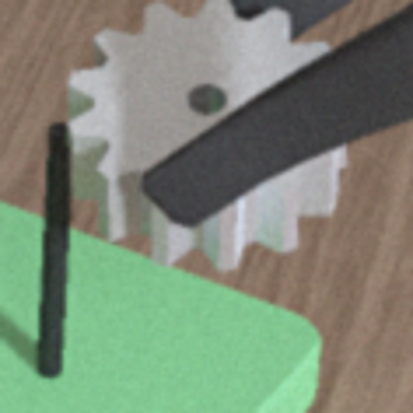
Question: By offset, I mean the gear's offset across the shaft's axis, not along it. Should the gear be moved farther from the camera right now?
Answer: Yes
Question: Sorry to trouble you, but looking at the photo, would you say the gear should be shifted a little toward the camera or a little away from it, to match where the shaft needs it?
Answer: away
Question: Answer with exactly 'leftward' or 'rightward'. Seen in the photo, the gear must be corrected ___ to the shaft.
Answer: leftward
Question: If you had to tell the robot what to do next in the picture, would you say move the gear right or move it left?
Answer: I'd say move it left.
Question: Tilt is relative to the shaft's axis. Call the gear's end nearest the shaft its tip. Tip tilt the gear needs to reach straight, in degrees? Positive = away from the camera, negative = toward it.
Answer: -14.9°
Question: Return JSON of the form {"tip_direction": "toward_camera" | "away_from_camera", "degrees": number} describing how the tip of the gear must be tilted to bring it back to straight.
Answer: {"tip_direction": "toward_camera", "degrees": 14.9}
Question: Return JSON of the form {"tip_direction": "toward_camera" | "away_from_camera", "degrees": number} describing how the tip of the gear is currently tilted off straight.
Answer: {"tip_direction": "away_from_camera", "degrees": 14.9}
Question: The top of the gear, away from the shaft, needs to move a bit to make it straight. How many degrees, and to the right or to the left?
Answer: 3.0° to the right
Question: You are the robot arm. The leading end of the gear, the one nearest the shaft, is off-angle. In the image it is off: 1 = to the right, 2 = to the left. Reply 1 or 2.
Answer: 1
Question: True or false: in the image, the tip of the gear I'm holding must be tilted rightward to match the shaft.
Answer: False
